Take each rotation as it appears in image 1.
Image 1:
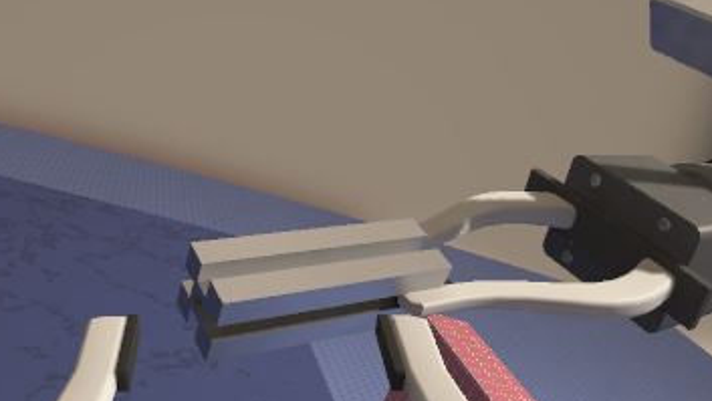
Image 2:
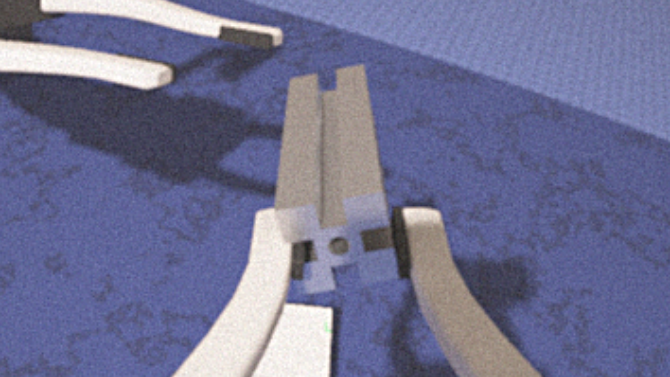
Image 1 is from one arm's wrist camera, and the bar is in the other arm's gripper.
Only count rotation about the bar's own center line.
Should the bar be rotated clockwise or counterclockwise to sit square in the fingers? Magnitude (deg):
12 degrees counterclockwise

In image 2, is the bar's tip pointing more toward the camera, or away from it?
Away
